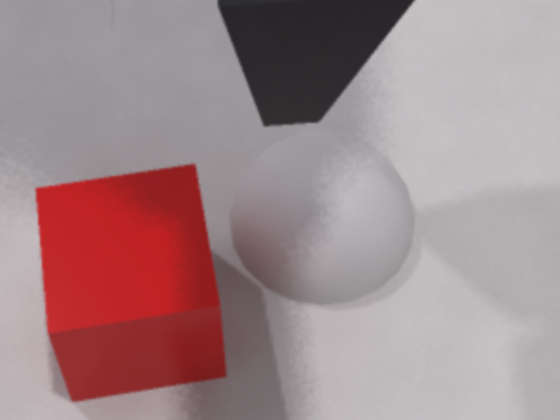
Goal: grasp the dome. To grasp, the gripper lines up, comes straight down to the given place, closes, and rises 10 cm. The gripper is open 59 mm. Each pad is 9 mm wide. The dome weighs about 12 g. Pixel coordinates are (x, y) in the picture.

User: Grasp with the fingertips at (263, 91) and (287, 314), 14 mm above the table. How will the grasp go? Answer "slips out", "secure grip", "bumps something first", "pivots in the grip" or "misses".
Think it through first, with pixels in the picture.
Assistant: Way in: clear.
The fingers overlap it by 6 mm from their tips.
They meet a corner or a slope.
That's too steep for friction to hold.
Answer: slips out
